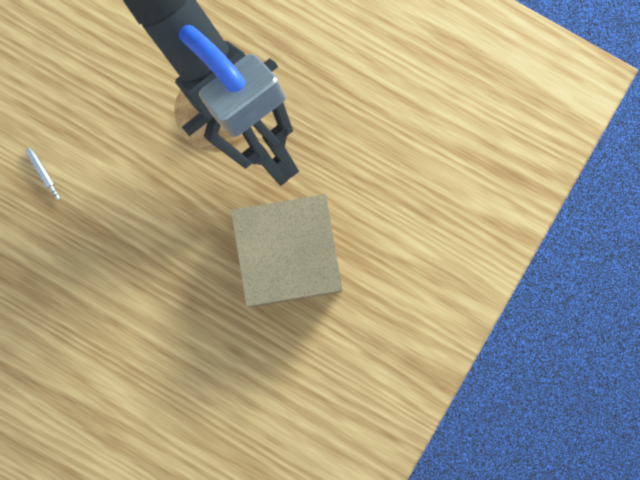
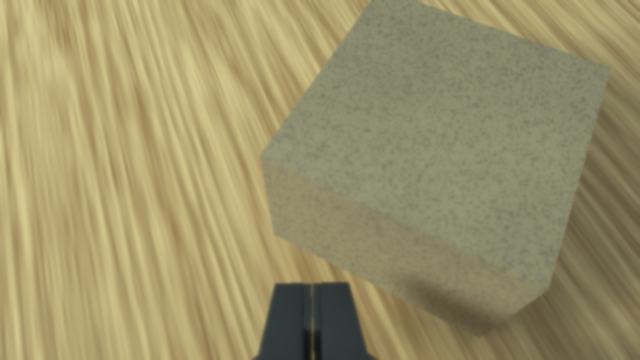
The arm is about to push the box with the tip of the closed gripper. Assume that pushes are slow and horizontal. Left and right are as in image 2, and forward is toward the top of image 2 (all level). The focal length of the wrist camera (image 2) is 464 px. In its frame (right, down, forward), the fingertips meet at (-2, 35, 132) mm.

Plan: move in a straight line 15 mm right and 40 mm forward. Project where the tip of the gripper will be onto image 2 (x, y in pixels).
(358, 182)

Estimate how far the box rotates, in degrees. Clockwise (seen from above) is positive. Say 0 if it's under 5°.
10

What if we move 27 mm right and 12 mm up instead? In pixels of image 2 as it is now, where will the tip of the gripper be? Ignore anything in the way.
(416, 291)
